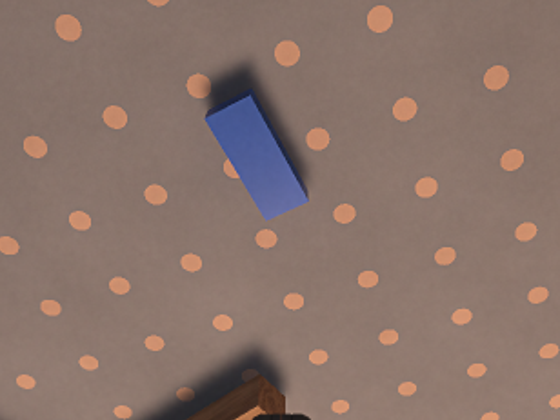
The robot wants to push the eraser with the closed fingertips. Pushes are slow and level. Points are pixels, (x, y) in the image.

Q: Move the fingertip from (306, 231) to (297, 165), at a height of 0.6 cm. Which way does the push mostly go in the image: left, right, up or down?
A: up

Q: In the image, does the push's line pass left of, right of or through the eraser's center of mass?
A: Right of it

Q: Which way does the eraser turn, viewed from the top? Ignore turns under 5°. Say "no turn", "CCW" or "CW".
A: CCW
